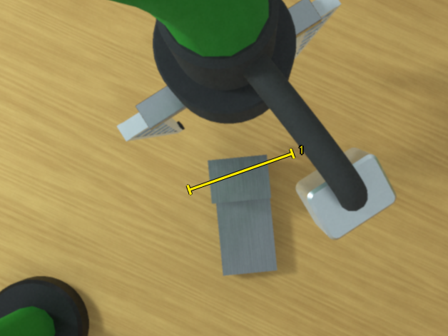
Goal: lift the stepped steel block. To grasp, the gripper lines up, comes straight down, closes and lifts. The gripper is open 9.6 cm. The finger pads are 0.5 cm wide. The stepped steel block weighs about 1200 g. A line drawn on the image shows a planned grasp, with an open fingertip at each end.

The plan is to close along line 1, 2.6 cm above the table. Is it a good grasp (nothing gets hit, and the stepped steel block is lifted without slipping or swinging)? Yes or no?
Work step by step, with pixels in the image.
Open fingertips: (189, 189) and (292, 153)
Way in: clear.
The fingers overlap it by 3.2 cm from their tips.
Width at the pads: 5.0 cm
Once gripped, the pads press on it about 15° from head-on.
Weight: about 1200 g
Center of mass: (242, 200), 2.5 cm horizontally from the middle of where it's gripped
That's more twist than the pads can resist.
Answer: No
